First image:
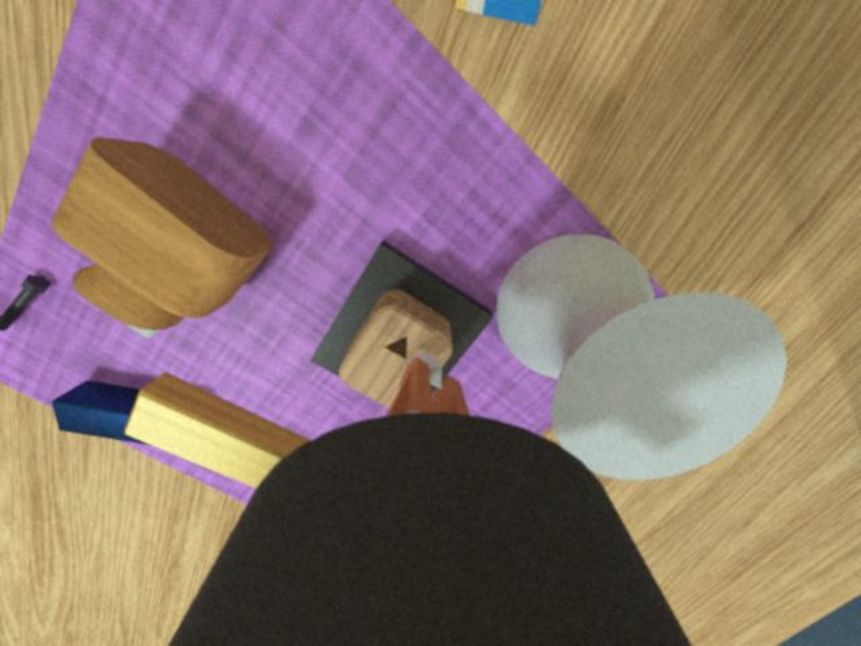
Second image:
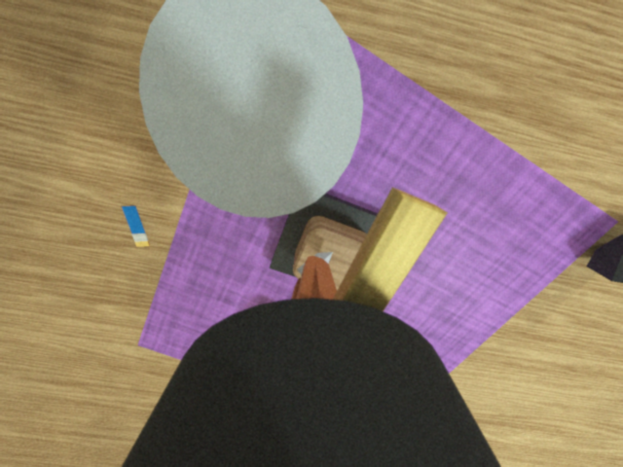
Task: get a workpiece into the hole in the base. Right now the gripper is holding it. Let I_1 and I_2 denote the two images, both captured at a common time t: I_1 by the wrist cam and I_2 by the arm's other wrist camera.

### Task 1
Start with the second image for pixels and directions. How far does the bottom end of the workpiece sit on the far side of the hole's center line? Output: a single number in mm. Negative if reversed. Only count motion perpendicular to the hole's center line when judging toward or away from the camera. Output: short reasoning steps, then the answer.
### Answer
The second image: tip at (326, 256), hole at (322, 264)
The first image: tip at (417, 362), hole at (399, 347)
Let g be the gap along the axis, d the offset away from the second image's camera, and s the offset to the right in the second image
s ≈ 2.8 mm
In the second image it looks -3.9 mm out along the axis: 0.52 g + 0.86 d - 0.02 s = -3.9
In the first image it looks 8.2 mm across the axis (right is positive): -1.0 d + 0.09 s = 8.2
Solving: g = 5.8 mm, d = -7.9 mm
Answer: -7.9

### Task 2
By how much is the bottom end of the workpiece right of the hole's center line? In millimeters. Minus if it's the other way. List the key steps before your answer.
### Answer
Tip at (326, 256), hole at (322, 264)
Gap along the axis ≈ 5.8 mm
Pushed straight in, it lands at (325, 251)
Its miss has a component of 4.8 px right
Scale that way ≈ 1.71 px/mm
Offset = 4.8 / 1.71 = 2.8 mm
Answer: +2.8
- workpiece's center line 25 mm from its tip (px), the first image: (432, 375)
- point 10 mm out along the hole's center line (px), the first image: (396, 359)
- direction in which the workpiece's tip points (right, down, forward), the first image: [-0.24, -0.05, 0.97]
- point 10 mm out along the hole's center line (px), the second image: (322, 273)
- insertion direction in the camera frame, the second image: [0.00, -0.40, 0.92]
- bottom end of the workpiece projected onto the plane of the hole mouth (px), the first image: (417, 355)

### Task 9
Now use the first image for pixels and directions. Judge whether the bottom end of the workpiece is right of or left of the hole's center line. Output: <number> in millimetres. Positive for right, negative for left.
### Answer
+8.1

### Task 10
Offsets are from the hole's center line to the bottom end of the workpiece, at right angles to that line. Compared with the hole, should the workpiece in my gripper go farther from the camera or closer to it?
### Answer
It should go closer to the camera.
